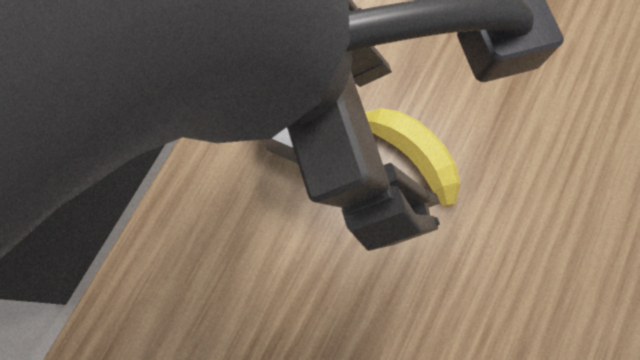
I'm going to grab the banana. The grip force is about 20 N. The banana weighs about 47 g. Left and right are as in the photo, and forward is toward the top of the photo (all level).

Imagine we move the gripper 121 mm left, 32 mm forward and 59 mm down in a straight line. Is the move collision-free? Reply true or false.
true
